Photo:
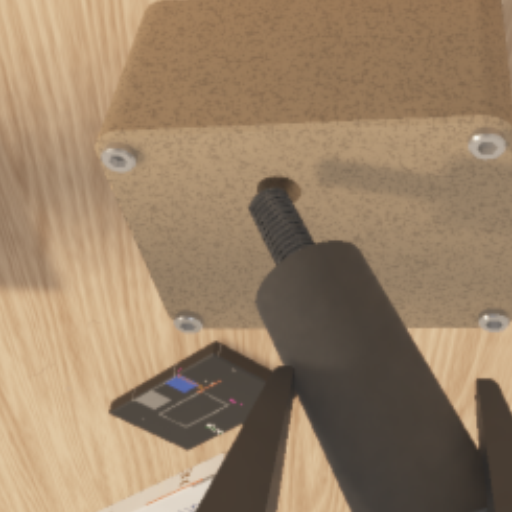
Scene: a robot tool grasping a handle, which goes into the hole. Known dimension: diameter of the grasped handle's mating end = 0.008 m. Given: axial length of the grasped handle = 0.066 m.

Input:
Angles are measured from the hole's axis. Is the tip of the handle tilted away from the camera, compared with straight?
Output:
Yes
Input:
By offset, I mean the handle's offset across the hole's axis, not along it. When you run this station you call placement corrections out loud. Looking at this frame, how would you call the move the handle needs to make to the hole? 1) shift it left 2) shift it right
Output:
2
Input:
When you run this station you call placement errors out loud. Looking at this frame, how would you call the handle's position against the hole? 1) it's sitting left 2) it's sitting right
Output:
1
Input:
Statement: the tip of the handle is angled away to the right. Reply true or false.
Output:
false
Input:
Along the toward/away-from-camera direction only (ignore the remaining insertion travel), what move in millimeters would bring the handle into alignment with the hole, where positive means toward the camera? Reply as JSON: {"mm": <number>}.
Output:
{"mm": -8.5}
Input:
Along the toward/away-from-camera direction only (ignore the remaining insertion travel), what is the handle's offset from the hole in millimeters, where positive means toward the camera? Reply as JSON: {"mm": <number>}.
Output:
{"mm": 8.5}
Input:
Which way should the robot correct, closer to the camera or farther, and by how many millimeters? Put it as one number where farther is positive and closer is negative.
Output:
+8.5 mm
